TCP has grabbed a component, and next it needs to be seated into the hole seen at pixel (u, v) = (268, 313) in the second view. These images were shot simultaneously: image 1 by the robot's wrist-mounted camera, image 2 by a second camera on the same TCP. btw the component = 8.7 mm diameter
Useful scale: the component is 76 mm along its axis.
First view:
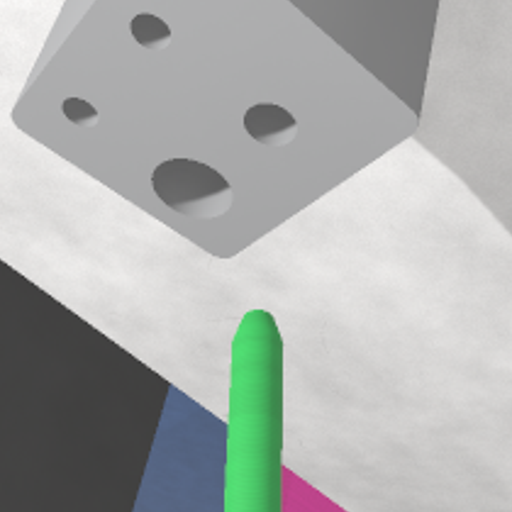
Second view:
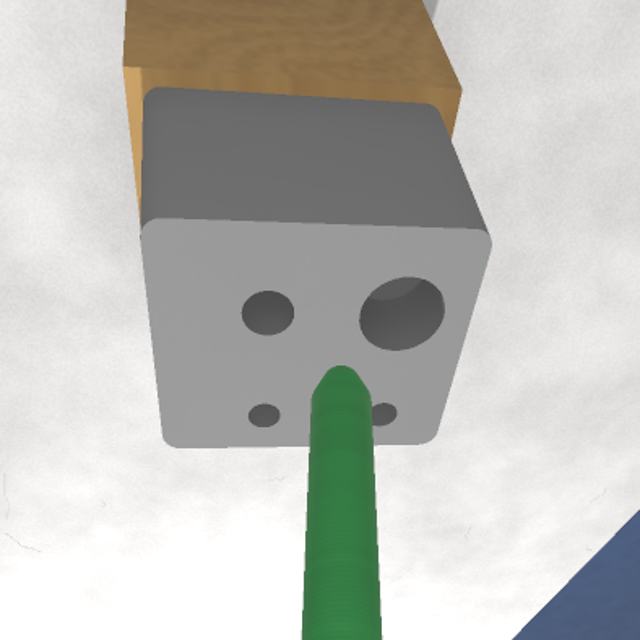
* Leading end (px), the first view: (258, 319)
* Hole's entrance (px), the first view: (270, 125)
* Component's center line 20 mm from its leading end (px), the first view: (255, 419)
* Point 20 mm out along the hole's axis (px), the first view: (246, 211)
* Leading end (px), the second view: (341, 381)
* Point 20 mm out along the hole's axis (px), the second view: (277, 389)
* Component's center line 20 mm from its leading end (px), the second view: (341, 469)
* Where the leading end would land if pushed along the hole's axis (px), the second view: (317, 255)
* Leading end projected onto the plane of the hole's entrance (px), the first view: (292, 184)
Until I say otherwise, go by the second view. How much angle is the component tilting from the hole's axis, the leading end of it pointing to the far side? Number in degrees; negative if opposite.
8
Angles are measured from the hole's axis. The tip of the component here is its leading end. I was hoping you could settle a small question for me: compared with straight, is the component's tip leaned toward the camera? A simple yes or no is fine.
No
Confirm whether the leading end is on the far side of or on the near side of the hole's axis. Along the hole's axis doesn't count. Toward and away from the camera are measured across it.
Near side
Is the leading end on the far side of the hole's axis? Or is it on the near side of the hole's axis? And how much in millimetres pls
10 mm to the near side
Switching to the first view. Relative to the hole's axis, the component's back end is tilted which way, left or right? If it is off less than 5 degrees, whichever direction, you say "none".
Right
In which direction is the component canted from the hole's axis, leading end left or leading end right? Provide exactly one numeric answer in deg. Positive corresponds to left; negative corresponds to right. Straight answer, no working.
10
